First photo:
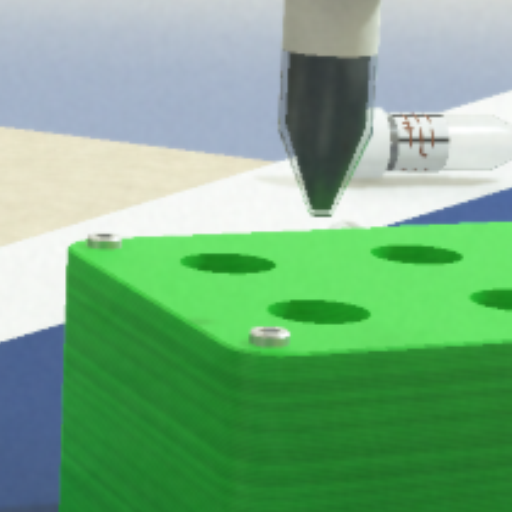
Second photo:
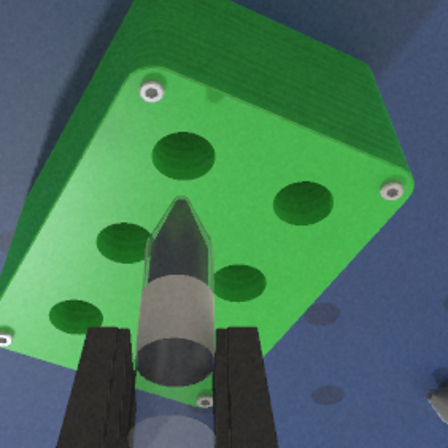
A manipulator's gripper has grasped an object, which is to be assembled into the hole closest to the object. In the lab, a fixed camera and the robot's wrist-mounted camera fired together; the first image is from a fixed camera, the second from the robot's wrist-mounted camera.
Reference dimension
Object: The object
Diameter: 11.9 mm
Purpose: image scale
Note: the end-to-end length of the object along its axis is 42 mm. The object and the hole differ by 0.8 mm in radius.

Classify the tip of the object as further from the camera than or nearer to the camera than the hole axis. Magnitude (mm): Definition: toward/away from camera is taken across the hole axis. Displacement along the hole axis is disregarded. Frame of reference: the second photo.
0.7 mm nearer

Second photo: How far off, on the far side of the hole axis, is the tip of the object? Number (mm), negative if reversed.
-0.7

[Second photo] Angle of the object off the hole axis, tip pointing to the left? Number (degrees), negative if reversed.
0

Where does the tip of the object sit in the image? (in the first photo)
[320, 215]

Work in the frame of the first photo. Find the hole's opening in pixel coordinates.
[318, 311]

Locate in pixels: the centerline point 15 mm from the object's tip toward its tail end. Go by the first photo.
[327, 96]

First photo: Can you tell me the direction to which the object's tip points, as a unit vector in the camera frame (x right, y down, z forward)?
[-0.05, 0.97, 0.22]

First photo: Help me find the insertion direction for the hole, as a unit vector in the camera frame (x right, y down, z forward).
[-0.05, 0.97, 0.22]

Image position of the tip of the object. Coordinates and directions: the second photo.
[181, 200]

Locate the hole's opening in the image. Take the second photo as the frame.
[183, 156]

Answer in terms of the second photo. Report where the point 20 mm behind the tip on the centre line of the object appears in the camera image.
[177, 295]

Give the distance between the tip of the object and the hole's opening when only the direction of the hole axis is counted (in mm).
12.6

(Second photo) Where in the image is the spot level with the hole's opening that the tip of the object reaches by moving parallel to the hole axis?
[183, 154]

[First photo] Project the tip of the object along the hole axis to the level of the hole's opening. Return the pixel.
[315, 312]
